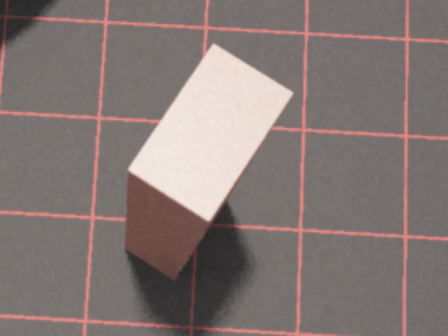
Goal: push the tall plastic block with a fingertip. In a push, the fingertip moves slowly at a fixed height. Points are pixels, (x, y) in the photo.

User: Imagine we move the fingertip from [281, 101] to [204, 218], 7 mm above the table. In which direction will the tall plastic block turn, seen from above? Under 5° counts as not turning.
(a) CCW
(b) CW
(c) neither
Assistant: b
